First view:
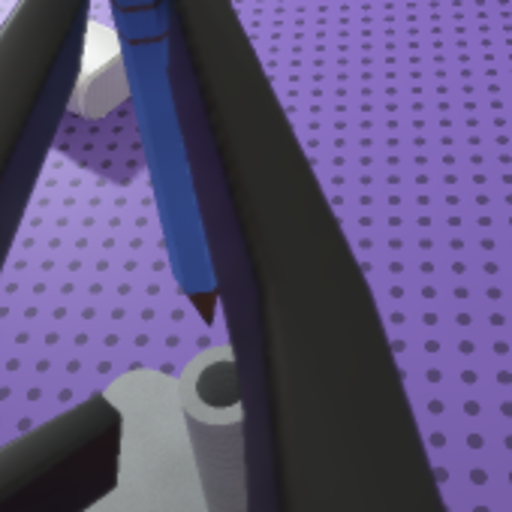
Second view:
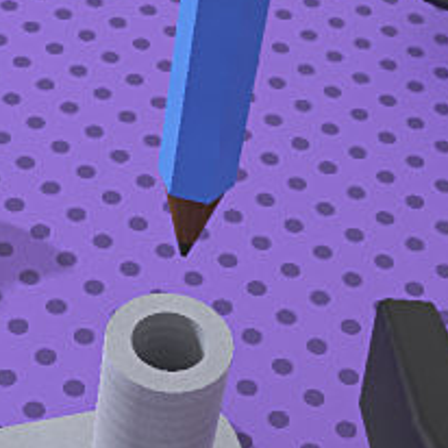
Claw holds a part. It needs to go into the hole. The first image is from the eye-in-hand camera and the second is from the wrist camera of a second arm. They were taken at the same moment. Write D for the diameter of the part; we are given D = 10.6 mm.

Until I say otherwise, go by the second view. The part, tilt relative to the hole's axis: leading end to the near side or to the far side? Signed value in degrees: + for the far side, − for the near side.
0
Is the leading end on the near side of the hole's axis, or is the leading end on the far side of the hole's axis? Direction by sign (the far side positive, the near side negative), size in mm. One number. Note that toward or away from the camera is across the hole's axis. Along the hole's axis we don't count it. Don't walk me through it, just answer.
0.0
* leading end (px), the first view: (209, 324)
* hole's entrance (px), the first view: (222, 383)
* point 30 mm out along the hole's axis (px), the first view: (202, 288)
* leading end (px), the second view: (183, 254)
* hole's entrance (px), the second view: (169, 341)
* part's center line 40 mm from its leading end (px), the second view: (220, 27)
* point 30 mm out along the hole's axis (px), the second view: (192, 199)
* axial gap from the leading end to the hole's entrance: 19.2 mm
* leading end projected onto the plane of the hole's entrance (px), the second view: (169, 341)
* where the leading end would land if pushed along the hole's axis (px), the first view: (222, 383)
